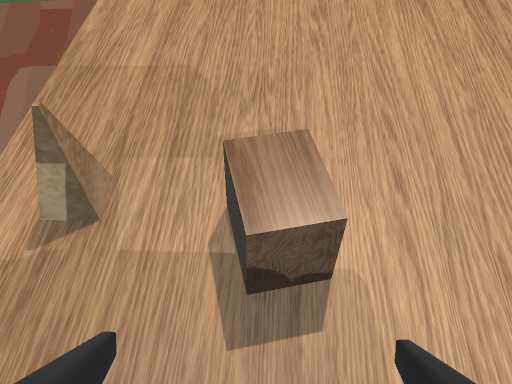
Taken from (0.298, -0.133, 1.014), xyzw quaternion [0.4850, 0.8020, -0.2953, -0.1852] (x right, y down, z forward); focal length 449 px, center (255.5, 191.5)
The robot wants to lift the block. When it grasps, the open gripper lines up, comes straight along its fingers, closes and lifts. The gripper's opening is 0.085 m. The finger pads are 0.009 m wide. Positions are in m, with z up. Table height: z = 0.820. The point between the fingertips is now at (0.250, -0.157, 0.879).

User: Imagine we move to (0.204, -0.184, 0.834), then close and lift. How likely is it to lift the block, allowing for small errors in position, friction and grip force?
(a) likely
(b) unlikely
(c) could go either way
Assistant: b

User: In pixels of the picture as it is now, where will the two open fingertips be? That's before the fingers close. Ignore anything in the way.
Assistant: (155, 269) and (340, 274)

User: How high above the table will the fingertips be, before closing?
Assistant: 0.014 m
